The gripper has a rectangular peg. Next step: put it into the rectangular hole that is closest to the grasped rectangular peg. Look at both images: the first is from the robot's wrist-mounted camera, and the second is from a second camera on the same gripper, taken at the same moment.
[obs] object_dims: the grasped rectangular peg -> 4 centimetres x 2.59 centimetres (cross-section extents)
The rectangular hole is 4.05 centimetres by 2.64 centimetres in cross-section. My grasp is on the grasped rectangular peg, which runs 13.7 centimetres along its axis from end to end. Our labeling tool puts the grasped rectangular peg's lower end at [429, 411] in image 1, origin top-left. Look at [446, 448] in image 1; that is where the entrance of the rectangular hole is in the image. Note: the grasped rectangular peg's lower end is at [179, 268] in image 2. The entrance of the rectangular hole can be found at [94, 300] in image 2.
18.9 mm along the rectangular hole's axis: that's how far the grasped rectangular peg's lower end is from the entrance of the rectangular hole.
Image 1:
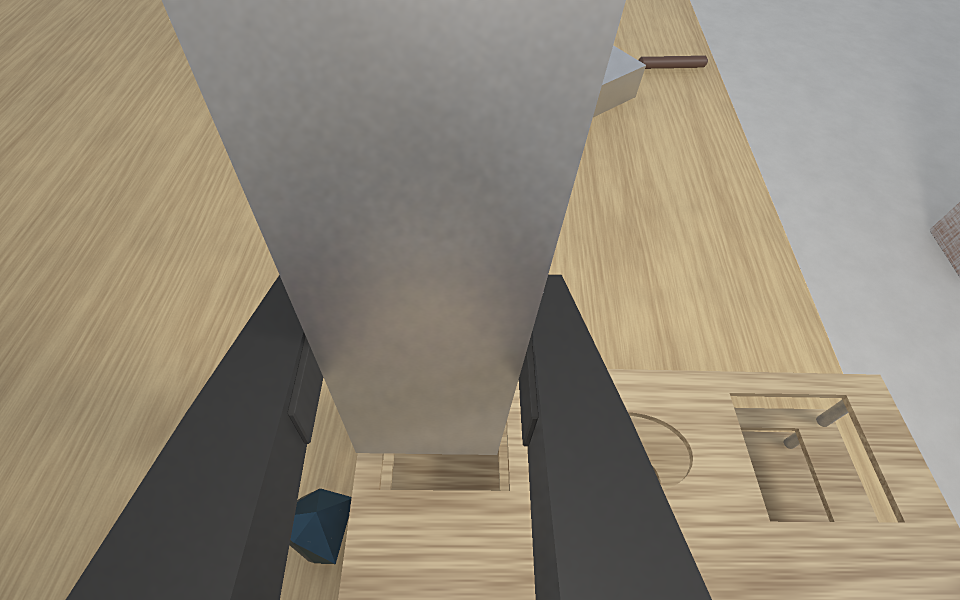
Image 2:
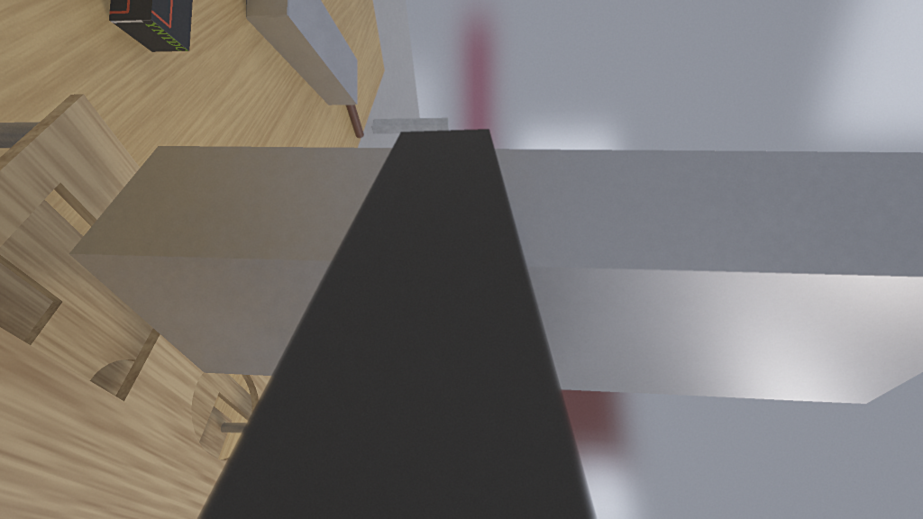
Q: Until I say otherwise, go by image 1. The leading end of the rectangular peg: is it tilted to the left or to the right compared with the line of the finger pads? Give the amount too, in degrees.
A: 1 degree left
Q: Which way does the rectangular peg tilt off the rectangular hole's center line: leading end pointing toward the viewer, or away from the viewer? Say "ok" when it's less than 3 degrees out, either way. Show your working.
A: Leading end at [429, 411]
50 mm back along its center line: [425, 324]
If it were straight, that would be at [424, 319]
The difference has a component of 5.8 px toward the viewer
At about 3.78 px/mm, that's 5.8 / 3.78 = 1.5 mm
Its back end leans asin(1.5 / 50) = 2° that way, so its leading end points away from the viewer
Answer: ok
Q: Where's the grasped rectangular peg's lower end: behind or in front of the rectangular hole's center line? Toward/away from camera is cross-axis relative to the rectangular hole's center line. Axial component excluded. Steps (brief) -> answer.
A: Image 1: leading end at [429, 411], rectangular hole at [446, 448]
Image 2: leading end at [179, 268], rectangular hole at [94, 300]
Let g be the gap along the axis, d the offset away from image 1's camera, and s the offset to the right in image 1
s ≈ -5.0 mm
In image 1 it looks 10.6 mm out along the axis: 0.34 g + 0.94 d + 0.04 s = 10.6
In image 2 it looks 12.5 mm out along the axis: 0.73 g + 0.34 d + 0.59 s = 12.5
Solving: g = 19.0 mm, d = 4.6 mm
Answer: behind
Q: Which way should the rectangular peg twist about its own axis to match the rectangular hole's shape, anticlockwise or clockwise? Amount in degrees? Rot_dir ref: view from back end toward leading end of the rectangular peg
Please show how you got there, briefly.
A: Across its leading end, its midline runs from [364, 410] to [493, 413]
Matched to the rectangular hole, that would run from [364, 410] to [493, 413]
So it's rolled about 0°
Answer: 0 degrees
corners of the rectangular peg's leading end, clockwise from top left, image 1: [369, 373], [492, 376], [494, 453], [359, 451]
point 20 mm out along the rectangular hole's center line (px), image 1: [446, 424]
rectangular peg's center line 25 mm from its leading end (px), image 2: [300, 272]
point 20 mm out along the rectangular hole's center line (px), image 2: [188, 301]
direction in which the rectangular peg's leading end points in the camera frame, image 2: [-1.00, -0.03, 0.07]
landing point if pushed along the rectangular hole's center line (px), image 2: [89, 268]
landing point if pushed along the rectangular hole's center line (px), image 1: [430, 435]
